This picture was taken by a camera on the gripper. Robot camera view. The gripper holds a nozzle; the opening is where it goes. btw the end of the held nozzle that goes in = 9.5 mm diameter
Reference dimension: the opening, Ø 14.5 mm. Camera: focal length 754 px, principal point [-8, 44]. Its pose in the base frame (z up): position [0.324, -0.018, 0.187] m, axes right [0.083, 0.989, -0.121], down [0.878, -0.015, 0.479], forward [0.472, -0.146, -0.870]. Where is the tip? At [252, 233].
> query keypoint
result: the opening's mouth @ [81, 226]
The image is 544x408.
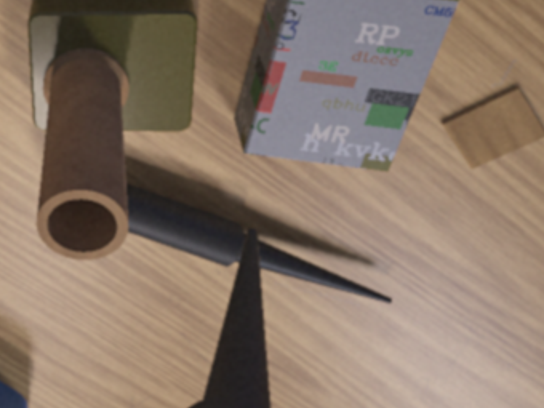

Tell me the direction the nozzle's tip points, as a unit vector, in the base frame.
[0.22, 0.22, -0.95]
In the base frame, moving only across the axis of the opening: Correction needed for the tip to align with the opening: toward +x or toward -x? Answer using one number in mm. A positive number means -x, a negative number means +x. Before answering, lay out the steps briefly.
Move to the right ≈ -32.5 mm, along [-0.10, 0.99, 0.00]
Move away from the viewer ≈ 2.9 mm, along [0.99, 0.10, 0.00]
x: -32.5 × -0.1 + 2.9 × 0.99 = 6.1 mm
=> -6.1
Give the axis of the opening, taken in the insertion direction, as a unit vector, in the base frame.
[0.00, 0.00, -1.00]
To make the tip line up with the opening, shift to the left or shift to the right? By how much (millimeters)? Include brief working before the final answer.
Tip at [252, 233], opening at [81, 226]
Gap along the axis ≈ 7.9 mm
Pushed straight in, it lands at [245, 205]
Its miss has a component of 164.7 px to the right
Scale that way ≈ 5.07 px/mm
Offset = 164.7 / 5.07 = 32.5 mm
=> Left, 32.5 mm
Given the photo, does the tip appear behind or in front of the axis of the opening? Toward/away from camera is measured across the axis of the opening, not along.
In front
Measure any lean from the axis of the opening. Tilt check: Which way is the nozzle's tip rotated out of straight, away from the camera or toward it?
The tip is rotated 14° away from the camera.
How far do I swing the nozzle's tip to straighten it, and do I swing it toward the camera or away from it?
14°, toward the camera
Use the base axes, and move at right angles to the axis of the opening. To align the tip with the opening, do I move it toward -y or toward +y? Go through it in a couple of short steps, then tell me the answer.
Move to the right ≈ -32.5 mm, along [-0.10, 0.99, 0.00]
Move away from the viewer ≈ 2.9 mm, along [0.99, 0.10, 0.00]
y: -32.5 × 0.99 + 2.9 × 0.1 = -31.9 mm
=> -y
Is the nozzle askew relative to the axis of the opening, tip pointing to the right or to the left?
Right
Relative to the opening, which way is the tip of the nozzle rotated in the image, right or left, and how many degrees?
Right, 11 degrees
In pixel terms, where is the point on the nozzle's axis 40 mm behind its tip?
[239, 373]
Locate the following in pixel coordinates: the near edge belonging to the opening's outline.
[77, 198]
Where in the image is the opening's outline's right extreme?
[117, 224]
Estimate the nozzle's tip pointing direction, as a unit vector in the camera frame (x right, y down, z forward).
[0.35, -0.27, 0.90]
